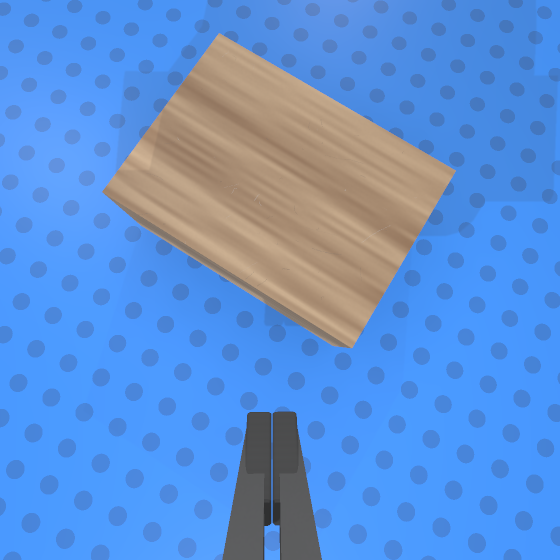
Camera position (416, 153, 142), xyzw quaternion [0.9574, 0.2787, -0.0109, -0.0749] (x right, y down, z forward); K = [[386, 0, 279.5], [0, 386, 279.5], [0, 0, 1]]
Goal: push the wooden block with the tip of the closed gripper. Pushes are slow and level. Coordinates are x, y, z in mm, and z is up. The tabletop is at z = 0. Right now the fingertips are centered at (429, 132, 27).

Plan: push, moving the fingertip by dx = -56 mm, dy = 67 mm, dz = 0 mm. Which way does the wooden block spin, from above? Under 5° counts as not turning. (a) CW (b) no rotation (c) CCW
a

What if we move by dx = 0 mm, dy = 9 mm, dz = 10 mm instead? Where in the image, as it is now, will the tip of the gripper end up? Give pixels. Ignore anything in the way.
(290, 401)
